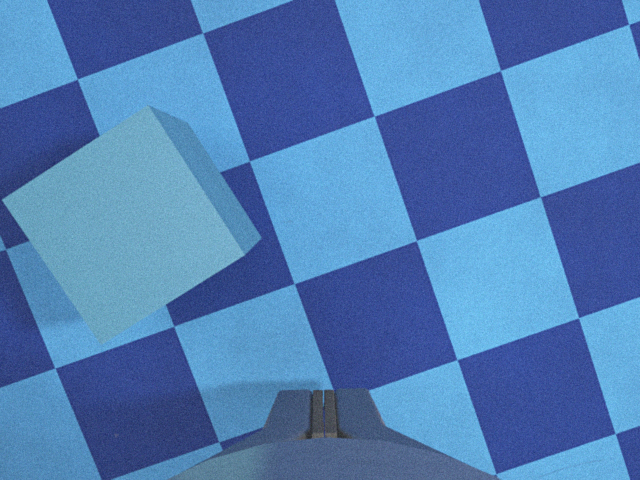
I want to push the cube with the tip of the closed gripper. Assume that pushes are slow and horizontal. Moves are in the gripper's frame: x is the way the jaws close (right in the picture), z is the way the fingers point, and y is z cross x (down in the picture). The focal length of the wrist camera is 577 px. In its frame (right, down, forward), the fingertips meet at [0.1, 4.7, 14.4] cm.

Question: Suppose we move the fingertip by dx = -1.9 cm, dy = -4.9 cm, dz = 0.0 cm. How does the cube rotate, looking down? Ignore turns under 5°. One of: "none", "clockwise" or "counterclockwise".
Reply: counterclockwise

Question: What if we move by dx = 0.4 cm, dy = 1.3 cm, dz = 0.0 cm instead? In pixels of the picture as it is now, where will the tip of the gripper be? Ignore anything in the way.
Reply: [341, 474]
